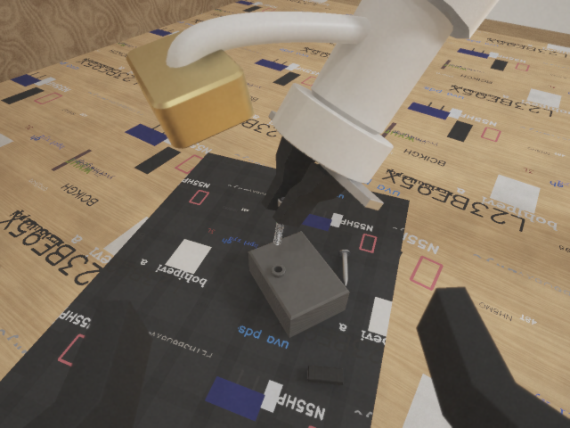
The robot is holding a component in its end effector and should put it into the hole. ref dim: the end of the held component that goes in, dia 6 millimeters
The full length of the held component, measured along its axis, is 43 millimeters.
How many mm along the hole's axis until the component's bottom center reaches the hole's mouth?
30 mm
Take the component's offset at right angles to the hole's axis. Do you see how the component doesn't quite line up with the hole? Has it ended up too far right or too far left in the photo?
It's ended up too far left.
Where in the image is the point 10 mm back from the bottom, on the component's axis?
(278, 233)
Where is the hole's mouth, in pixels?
(278, 269)
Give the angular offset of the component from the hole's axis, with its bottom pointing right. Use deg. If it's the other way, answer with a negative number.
-6
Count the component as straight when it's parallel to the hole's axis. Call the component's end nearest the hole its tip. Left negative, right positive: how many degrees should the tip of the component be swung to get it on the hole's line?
6°
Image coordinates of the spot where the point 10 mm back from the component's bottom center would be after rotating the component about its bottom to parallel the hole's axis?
(277, 233)
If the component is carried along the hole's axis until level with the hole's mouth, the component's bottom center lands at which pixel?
(276, 267)
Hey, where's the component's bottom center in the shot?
(277, 242)
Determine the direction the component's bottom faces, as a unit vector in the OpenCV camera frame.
[-0.14, 0.76, 0.63]
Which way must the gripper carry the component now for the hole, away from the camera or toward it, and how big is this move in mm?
Toward the camera, 2 mm.
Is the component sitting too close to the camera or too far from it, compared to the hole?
Too far
